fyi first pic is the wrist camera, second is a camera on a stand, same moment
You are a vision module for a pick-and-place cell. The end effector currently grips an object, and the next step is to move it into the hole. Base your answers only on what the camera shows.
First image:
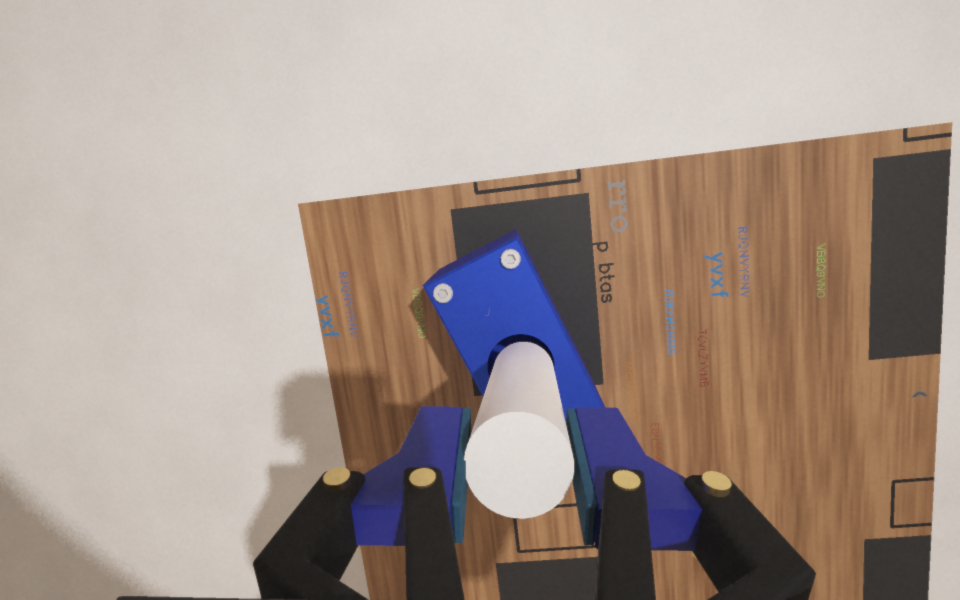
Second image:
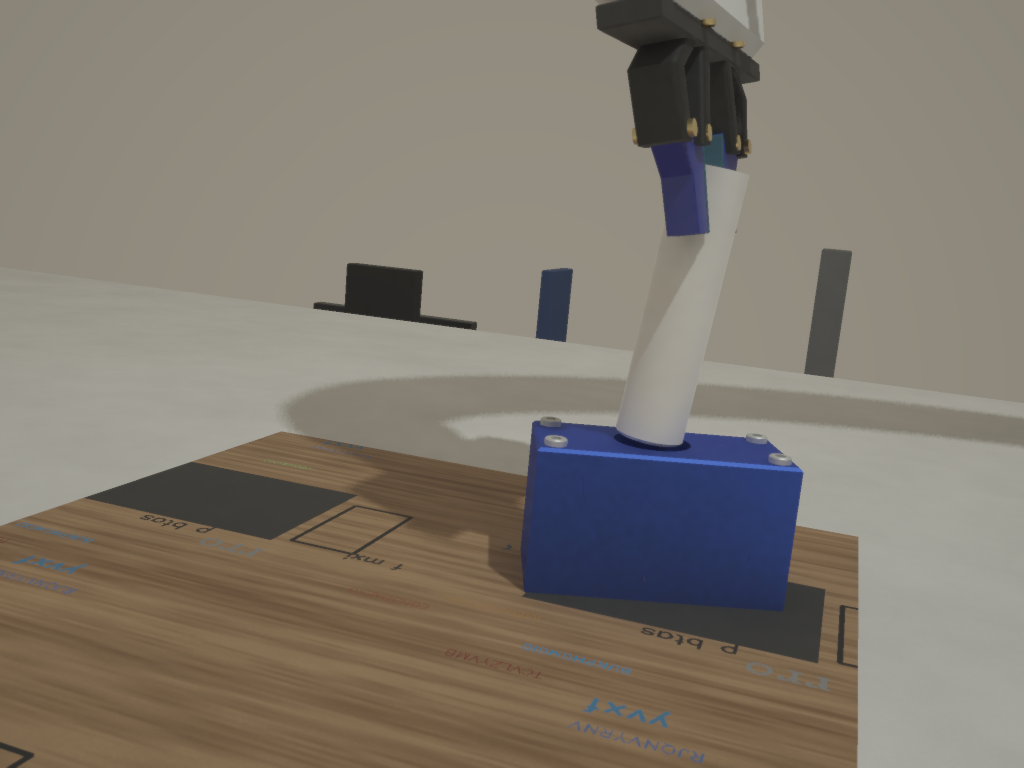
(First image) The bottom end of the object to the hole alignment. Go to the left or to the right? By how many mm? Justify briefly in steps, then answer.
Tip at x=523, y=370, hole at x=520, y=366
Gap along the axis ≈ 1.3 mm
Pushed straight in, it lands at x=523, y=369
Its miss has a component of 2.4 px to the right
Scale that way ≈ 2.87 px/mm
Offset = 2.4 / 2.87 = 0.8 mm
So: Left, 0.8 mm
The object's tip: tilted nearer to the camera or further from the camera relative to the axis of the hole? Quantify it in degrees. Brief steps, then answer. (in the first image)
Tip at x=523, y=370
50 mm back along its center line: x=521, y=414
If it were straight, that would be at x=528, y=436
The difference has a component of 21.5 px nearer to the camera
At about 3.73 px/mm, that's 21.5 / 3.73 = 5.8 mm
Its tail end leans asin(5.8 / 50) = 7° that way, so its tip points further from the camera
So: Further, 7°
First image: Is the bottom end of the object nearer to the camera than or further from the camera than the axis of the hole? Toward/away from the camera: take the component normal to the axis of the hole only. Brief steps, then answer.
The first image: tip at x=523, y=370, hole at x=520, y=366
The second image: tip at x=648, y=437, hole at x=652, y=441
Let g be the gap along the axis, d the offset away from the first image's camera, and s the offset to the right in the first image
s ≈ 0.8 mm
In the first image it looks 1.5 mm out along the axis: 0.32 g + 0.95 d - 0.01 s = 1.5
In the second image it looks 1.1 mm out along the axis: 0.97 g + 0.05 d - 0.22 s = 1.1
Solving: g = 1.3 mm, d = 1.2 mm
So: Further
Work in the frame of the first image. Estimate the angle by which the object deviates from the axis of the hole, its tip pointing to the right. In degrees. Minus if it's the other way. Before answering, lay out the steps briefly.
Tip at x=523, y=370
50 mm back along its center line: x=521, y=414
If it were straight, that would be at x=528, y=436
The difference has a component of 5.9 px to the left
At about 4.0 px/mm, that's 5.9 / 4.0 = 1.5 mm
Its tail end leans asin(1.5 / 50) = 2° that way, so its tip points to the right
So: 2
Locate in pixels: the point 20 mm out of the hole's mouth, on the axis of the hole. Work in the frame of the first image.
x=522, y=387
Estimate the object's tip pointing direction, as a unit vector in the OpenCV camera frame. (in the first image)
[0.10, -0.08, 0.99]
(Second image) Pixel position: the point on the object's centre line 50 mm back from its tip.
x=687, y=276
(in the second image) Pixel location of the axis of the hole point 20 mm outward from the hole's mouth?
x=659, y=377
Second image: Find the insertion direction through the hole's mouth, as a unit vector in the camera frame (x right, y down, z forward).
[-0.09, 0.98, 0.18]
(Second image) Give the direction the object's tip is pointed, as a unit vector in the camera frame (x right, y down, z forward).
[-0.20, 0.96, 0.19]
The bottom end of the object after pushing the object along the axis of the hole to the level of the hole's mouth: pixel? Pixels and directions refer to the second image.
x=647, y=441
